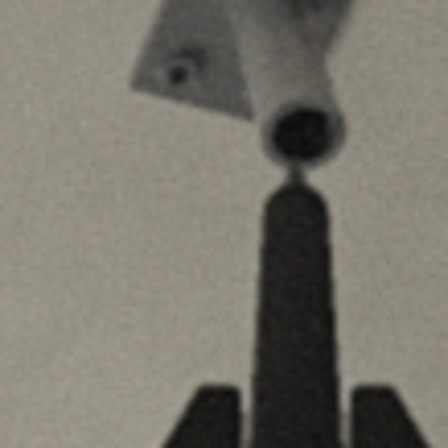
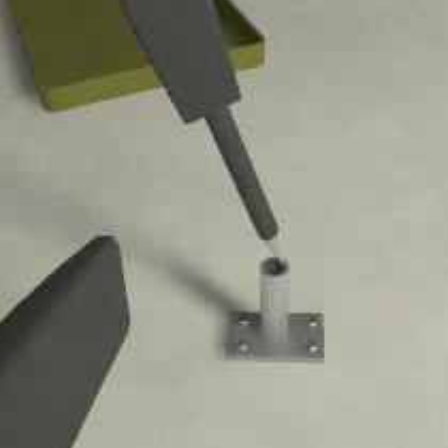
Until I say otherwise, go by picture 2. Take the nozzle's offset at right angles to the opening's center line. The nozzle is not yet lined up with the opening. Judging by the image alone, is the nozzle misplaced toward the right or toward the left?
Toward the right
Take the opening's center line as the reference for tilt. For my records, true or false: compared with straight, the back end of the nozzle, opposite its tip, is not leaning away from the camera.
True
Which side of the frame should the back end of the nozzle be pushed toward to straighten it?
Right
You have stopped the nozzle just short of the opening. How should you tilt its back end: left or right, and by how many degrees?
Right, 14°
